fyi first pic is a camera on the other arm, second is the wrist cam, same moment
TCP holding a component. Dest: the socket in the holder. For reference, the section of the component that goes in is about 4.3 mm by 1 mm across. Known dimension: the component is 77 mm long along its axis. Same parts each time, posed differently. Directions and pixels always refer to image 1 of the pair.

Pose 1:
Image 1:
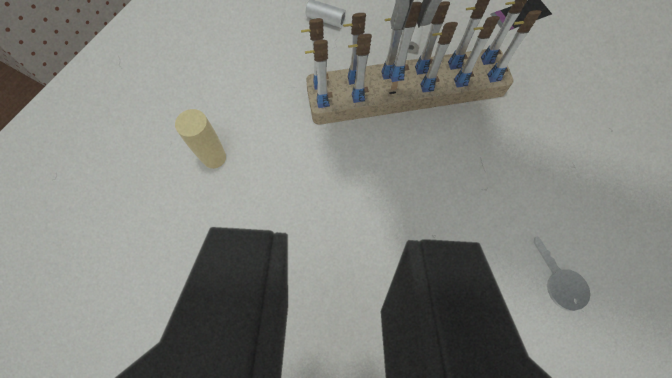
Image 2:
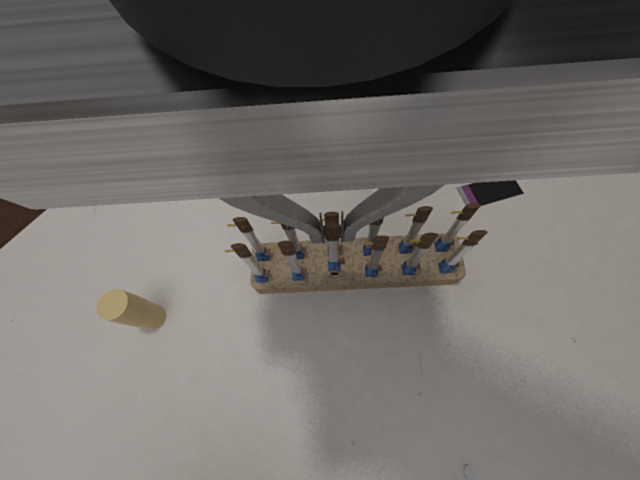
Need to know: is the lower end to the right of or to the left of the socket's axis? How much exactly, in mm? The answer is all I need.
0.0 mm

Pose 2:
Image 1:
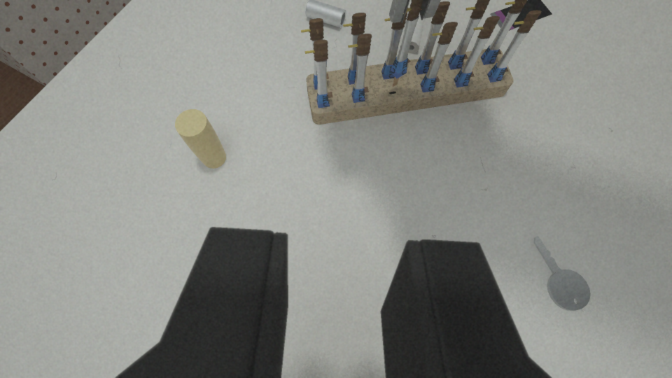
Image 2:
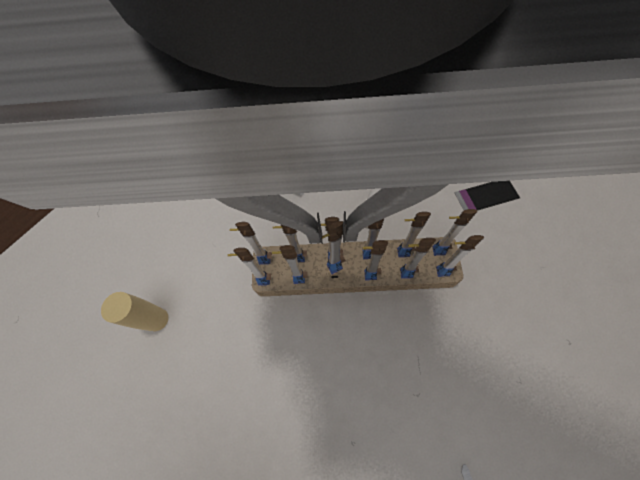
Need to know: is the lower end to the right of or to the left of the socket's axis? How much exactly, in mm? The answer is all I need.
right, 0.1 mm

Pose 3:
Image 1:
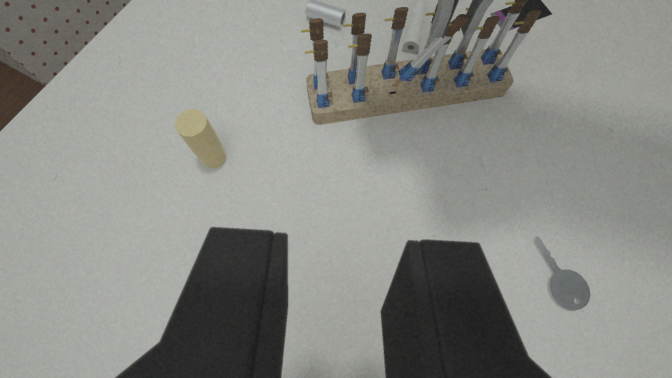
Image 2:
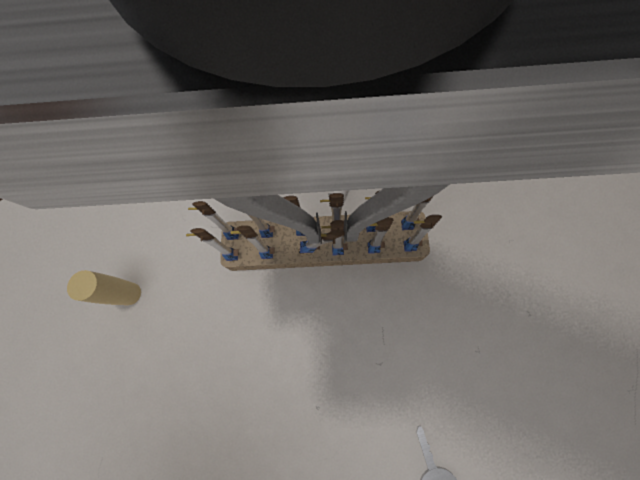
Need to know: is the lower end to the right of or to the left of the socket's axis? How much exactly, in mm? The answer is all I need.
0.0 mm
